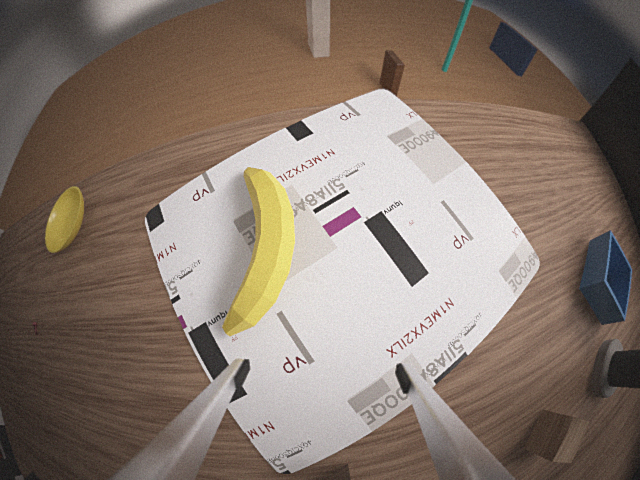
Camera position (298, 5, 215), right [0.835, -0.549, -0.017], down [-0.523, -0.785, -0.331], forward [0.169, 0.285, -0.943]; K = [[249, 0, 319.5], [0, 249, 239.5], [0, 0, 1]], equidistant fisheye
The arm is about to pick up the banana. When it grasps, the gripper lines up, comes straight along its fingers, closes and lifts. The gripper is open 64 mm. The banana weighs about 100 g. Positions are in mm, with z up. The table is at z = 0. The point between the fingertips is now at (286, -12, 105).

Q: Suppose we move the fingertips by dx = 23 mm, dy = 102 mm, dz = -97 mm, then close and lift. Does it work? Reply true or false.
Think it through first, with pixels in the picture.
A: Open fingertips: (247, 234) and (317, 235)
Their height above the table: 8 mm
Way in: clear.
The fingers overlap it by 27 mm from their tips.
Width at the pads: 35 mm
Once gripped, the pads press on it about 5° from head-on.
Weight: about 100 g
Center of mass: (264, 241)
The pads can hold that.
Answer: true
